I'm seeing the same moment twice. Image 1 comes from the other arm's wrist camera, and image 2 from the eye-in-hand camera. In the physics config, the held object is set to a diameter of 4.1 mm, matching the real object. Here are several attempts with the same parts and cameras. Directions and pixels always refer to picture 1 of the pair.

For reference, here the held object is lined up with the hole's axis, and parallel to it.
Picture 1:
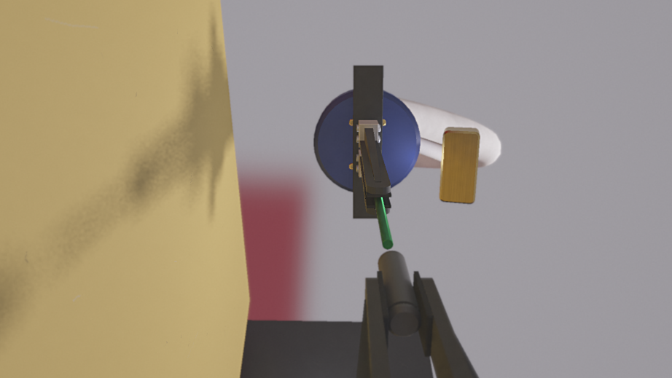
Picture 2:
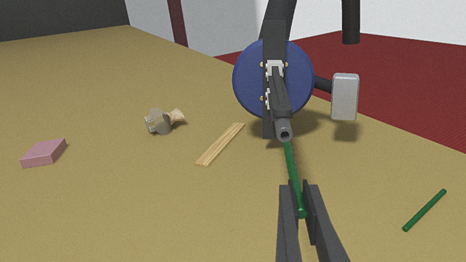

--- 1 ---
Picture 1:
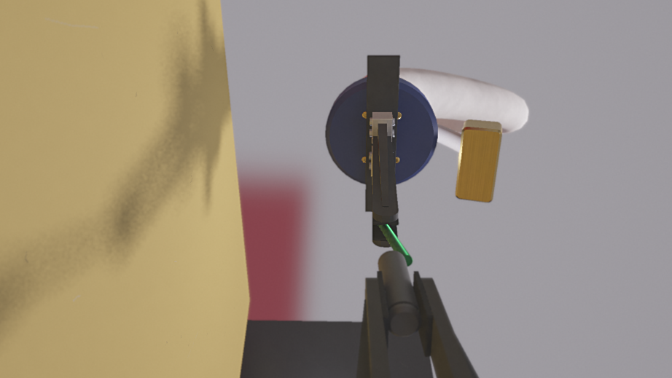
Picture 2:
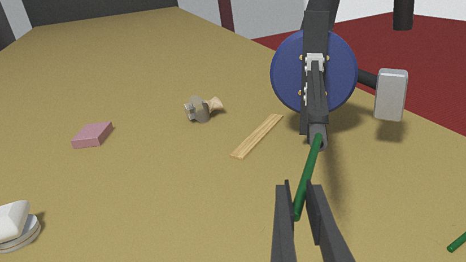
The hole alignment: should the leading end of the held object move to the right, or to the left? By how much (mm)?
left, 5.1 mm
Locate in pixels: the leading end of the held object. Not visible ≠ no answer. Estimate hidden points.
(407, 261)

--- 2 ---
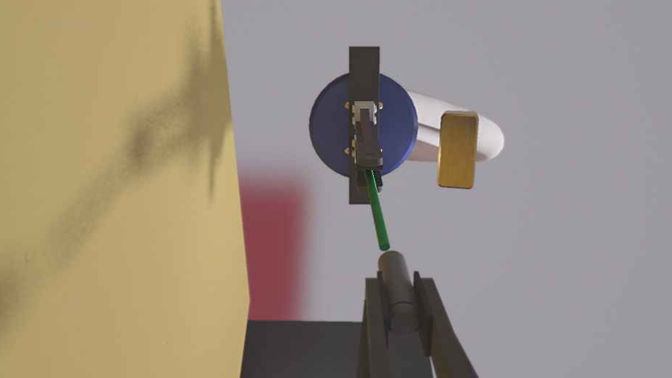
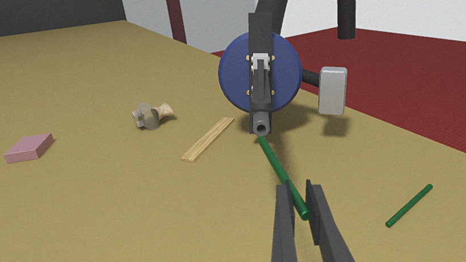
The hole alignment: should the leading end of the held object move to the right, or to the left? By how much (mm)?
right, 1.2 mm
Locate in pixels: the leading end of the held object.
(384, 247)

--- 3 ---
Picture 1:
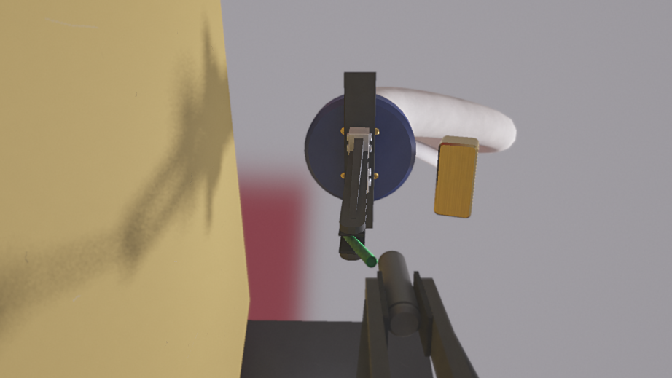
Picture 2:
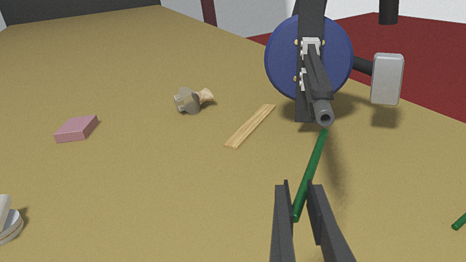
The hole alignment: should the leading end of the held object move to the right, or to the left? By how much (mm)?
right, 6.5 mm
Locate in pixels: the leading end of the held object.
(371, 261)
